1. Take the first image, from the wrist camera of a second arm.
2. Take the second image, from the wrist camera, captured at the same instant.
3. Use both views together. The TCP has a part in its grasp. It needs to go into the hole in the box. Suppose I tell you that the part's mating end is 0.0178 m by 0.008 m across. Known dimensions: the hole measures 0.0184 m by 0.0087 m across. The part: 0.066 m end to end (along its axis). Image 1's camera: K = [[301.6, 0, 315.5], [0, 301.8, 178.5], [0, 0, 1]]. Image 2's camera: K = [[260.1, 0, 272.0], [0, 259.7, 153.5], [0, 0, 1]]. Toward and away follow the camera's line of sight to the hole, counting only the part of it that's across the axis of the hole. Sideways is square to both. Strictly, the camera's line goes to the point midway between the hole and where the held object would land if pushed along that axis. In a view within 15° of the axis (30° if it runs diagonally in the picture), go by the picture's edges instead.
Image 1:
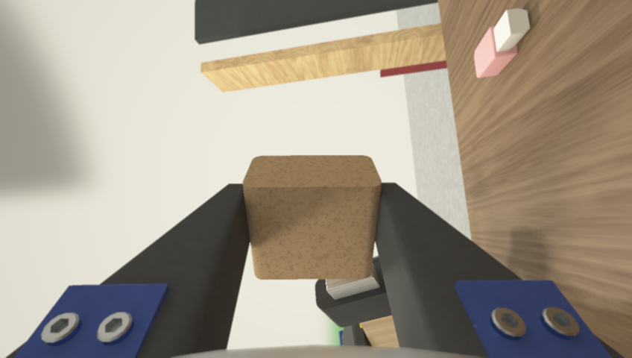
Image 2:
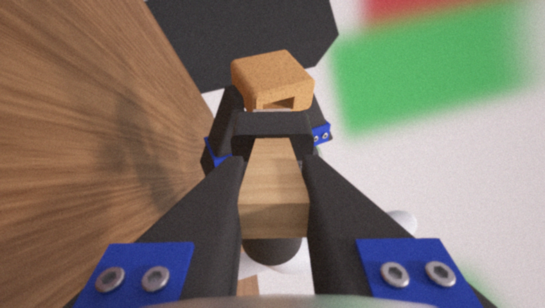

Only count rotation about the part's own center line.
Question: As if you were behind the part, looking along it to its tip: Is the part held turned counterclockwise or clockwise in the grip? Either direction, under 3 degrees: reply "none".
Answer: none
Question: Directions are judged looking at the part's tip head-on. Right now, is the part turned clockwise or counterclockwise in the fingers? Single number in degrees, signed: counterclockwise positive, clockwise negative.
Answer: 0
